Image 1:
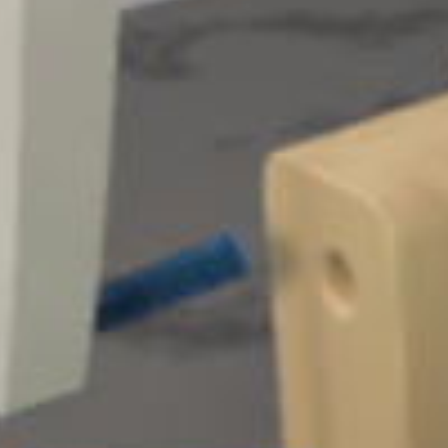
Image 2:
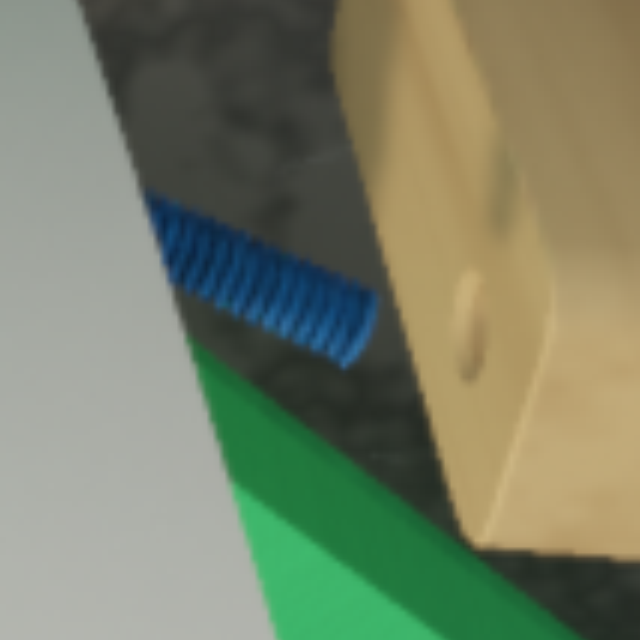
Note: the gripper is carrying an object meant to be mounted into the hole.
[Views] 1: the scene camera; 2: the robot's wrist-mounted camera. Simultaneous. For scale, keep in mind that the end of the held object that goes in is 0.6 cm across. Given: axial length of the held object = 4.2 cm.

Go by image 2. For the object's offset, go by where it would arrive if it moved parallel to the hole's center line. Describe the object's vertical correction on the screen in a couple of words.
Move it up
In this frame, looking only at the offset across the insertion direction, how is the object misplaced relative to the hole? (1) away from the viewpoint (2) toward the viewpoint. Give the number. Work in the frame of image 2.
2
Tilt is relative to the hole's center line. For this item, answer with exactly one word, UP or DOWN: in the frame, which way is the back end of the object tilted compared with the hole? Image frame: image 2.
UP
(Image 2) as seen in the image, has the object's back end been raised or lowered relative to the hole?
it's been raised.
